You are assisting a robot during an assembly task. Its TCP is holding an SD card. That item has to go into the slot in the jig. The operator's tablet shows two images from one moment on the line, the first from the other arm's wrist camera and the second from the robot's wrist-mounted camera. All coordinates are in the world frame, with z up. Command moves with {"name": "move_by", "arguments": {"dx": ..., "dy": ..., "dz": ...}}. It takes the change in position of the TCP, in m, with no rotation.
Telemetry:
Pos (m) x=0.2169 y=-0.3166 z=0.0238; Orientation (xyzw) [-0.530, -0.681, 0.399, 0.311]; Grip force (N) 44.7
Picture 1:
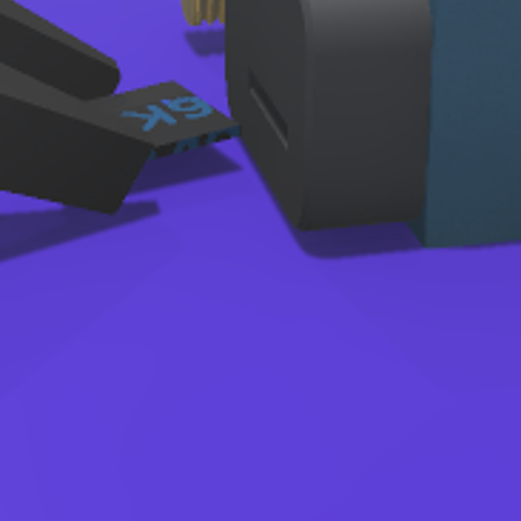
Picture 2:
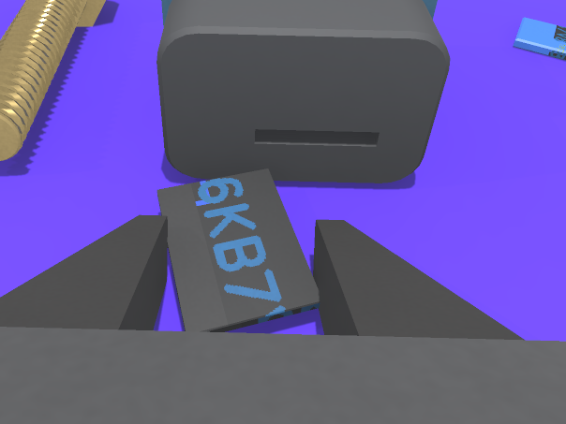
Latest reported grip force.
44.7 N
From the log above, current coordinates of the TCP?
x=0.2169 y=-0.3166 z=0.0238
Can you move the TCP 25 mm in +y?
{"name": "move_by", "arguments": {"dx": 0.0000, "dy": 0.0250, "dz": 0.0000}}
